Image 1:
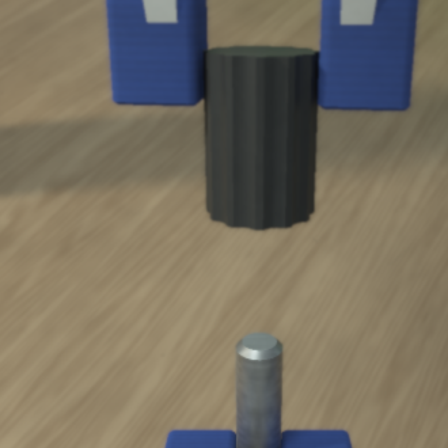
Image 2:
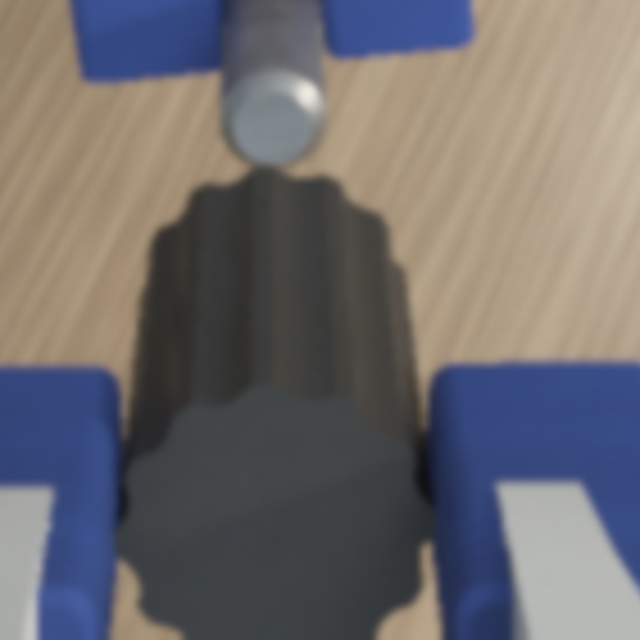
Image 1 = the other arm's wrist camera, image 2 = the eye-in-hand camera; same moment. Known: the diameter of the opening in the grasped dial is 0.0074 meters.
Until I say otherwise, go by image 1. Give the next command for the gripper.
It's lined up and straight, so push it straight on.
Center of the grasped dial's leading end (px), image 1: (260, 211)
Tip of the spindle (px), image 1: (259, 341)
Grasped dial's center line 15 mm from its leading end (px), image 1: (261, 102)
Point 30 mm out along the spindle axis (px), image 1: (260, 142)
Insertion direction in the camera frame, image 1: [-0.01, 0.95, 0.31]
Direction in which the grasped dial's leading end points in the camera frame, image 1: [-0.01, 0.95, 0.31]
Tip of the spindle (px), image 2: (272, 127)
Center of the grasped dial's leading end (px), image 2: (273, 288)
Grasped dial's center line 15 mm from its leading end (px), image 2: (274, 447)
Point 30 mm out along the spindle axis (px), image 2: (274, 385)
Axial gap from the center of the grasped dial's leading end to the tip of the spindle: 20 mm
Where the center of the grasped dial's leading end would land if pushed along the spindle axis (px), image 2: (272, 127)
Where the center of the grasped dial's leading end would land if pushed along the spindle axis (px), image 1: (259, 341)
